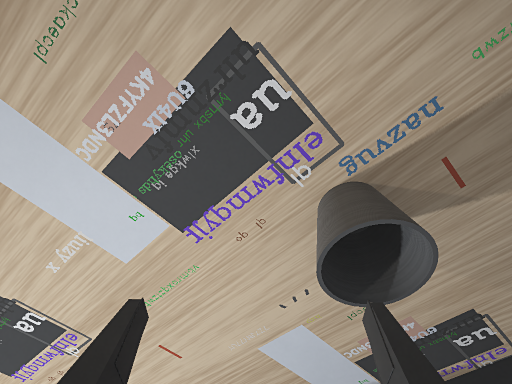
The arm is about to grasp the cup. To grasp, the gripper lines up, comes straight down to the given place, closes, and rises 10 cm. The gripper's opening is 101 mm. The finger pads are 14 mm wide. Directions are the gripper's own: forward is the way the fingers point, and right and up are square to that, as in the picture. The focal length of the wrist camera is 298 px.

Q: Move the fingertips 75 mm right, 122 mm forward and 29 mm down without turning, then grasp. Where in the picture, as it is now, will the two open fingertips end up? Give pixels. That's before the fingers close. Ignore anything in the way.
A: (286, 212) and (403, 213)

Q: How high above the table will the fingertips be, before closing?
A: 20 mm

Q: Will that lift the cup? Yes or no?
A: No

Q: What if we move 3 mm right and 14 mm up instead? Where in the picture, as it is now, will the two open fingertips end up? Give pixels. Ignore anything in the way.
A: (146, 286) and (376, 289)

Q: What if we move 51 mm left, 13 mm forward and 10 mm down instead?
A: (61, 298) and (255, 301)

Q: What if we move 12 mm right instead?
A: (171, 307) and (390, 310)

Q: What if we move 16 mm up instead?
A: (139, 282) and (371, 285)

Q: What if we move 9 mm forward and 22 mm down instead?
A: (159, 320) and (351, 323)

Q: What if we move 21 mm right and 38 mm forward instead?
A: (204, 251) and (381, 253)
